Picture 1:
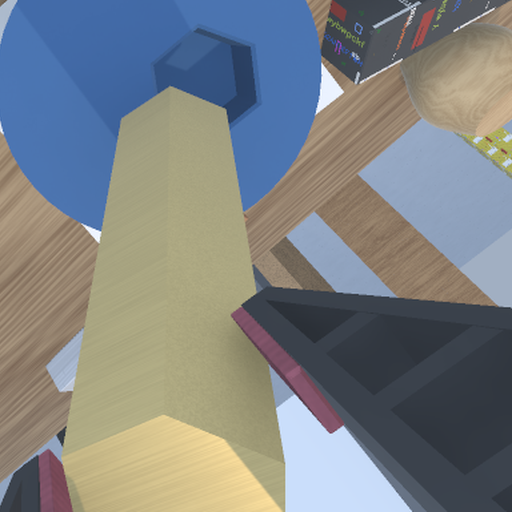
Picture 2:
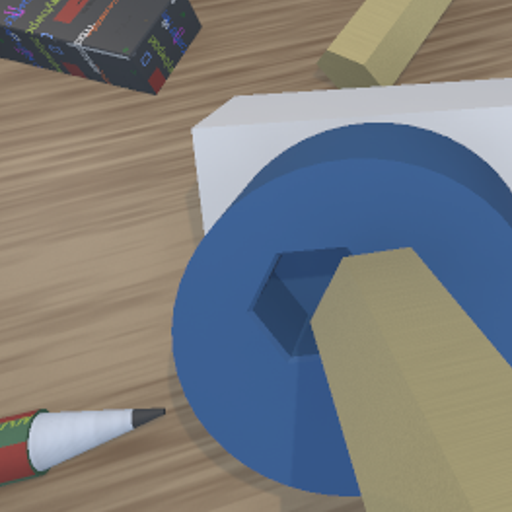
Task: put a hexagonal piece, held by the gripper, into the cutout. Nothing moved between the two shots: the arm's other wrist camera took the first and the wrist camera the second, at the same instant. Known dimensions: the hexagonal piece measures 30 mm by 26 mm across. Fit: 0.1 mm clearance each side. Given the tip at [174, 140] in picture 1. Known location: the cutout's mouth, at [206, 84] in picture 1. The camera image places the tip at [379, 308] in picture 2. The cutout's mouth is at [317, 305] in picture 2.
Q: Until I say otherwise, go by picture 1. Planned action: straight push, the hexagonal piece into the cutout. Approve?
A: No. Tilt the hexagonal piece's back end 8.9 degrees to the right and 15.7 degrees toward the top of the picture, pivoting on its tip. Twist it 2.5 degrees anticlockwise, as seen from its back end. Move the hexagonal piece 10.0 mm to the right and 13.6 mm toward the top of the picture. Then slide it straight in.
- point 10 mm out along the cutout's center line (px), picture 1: [214, 87]
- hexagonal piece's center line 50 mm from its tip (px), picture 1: [174, 247]
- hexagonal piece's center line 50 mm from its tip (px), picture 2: [434, 408]
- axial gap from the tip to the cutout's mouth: 12.4 mm
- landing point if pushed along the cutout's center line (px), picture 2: [385, 283]
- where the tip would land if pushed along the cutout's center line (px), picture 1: [167, 133]
